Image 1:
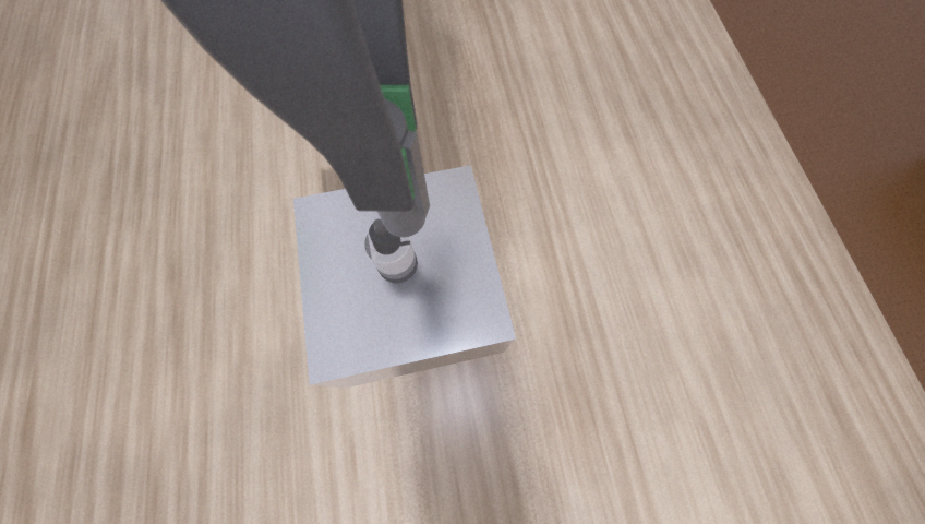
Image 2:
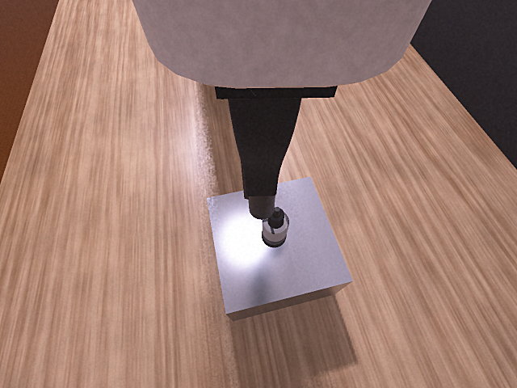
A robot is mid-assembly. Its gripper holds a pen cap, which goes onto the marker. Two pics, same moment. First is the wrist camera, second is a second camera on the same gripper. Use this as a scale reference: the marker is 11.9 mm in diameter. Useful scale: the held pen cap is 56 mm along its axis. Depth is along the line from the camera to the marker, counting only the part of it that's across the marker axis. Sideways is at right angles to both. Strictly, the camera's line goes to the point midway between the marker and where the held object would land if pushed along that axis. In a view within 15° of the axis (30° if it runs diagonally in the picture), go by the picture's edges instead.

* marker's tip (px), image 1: (378, 223)
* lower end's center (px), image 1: (404, 217)
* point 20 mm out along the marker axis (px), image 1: (366, 198)
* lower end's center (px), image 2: (261, 208)
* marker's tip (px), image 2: (277, 209)
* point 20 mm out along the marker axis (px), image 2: (279, 194)
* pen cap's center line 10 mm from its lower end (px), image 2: (261, 200)
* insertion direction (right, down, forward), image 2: [0.00, 0.50, 0.87]
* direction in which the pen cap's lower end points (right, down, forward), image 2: [0.01, 0.54, 0.84]
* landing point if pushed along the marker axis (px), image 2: (261, 210)
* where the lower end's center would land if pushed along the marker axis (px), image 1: (405, 220)

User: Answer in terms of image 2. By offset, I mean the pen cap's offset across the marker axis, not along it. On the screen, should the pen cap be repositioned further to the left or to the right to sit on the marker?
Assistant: It should be repositioned further to the right.

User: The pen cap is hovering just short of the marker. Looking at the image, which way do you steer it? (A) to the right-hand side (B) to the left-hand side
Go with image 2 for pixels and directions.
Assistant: A

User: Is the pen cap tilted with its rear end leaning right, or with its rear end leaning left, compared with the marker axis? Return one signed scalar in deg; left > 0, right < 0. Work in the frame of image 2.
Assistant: 0

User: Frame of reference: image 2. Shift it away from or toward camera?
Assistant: Away

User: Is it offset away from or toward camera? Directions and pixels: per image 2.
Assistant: Toward

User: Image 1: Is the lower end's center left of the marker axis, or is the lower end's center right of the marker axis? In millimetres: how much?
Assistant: right, 10 mm
